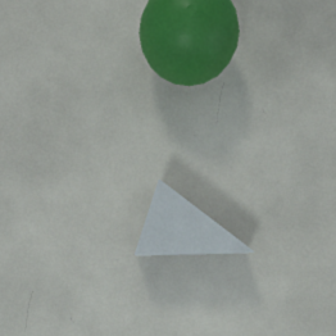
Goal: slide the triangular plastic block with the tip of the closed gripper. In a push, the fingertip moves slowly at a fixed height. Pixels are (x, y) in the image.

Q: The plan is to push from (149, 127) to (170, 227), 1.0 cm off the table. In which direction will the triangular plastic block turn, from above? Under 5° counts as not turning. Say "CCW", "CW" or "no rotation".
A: CCW
